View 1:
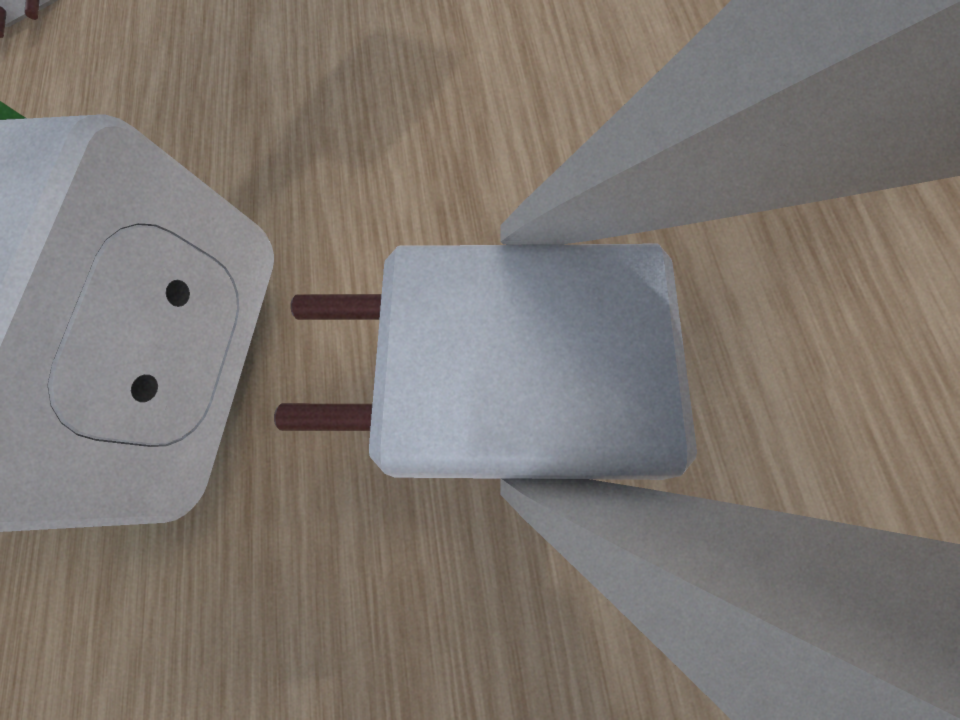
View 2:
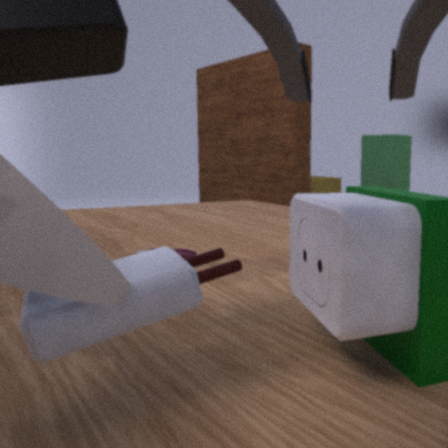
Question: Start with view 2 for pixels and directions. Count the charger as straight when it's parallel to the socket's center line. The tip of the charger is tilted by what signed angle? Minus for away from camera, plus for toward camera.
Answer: -7°
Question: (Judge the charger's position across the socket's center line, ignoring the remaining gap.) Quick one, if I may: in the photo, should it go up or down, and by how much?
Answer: Down, 3 mm
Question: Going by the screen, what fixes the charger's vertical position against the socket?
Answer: Bring it lower
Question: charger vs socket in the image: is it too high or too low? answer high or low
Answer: high
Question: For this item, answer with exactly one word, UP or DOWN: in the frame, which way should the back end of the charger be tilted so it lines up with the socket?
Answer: UP
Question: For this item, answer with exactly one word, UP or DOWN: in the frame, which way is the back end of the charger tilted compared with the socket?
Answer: DOWN
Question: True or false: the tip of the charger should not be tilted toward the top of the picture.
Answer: True
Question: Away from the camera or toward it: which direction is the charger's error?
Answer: Away from the camera.
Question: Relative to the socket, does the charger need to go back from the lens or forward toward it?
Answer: Forward toward the lens, 1 mm.
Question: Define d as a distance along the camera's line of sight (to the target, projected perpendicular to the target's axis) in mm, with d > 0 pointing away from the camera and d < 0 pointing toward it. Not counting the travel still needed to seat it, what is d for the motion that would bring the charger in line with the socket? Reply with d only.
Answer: -1
